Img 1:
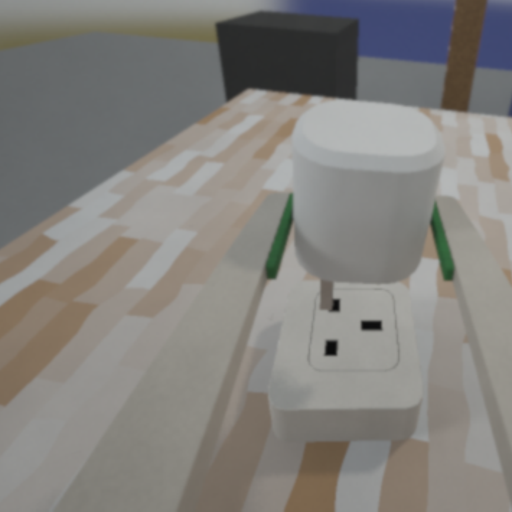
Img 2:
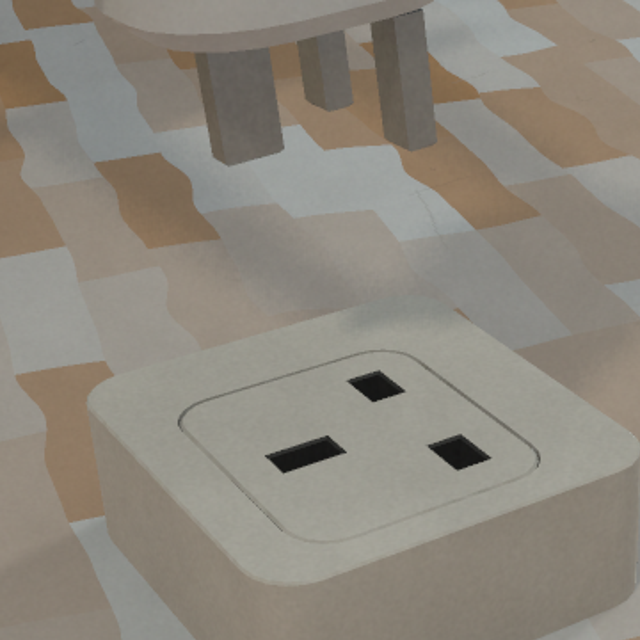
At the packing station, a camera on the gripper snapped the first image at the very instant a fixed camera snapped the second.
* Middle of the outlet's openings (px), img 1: (354, 325)
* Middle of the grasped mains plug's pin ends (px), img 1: (355, 279)
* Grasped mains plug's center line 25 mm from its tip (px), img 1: (360, 228)
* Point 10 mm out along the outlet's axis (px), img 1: (355, 309)
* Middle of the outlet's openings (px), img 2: (355, 437)
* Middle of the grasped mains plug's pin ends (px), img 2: (303, 141)
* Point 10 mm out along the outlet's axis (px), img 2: (351, 371)
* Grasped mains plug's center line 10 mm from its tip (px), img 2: (291, 63)
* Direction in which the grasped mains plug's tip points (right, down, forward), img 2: [0.09, 0.85, 0.53]
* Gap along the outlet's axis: 38 mm
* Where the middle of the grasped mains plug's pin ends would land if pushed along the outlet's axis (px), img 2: (323, 406)
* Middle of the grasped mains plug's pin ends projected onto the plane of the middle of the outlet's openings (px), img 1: (352, 345)

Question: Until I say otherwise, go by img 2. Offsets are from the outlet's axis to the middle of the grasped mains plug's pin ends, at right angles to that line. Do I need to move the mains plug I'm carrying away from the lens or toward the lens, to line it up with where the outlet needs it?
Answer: I need to move it toward the lens.

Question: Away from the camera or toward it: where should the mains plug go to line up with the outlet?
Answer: Toward it

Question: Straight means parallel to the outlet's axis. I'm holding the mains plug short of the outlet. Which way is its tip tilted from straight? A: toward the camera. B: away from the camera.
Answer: A

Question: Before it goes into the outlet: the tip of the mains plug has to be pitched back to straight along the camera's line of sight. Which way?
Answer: Away from the lens

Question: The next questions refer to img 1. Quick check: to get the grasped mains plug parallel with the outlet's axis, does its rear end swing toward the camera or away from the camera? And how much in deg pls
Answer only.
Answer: 4 degrees away

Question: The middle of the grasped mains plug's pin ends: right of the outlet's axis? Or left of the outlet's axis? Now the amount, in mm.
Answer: 0 mm

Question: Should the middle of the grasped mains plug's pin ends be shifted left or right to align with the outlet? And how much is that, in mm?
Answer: 0 mm
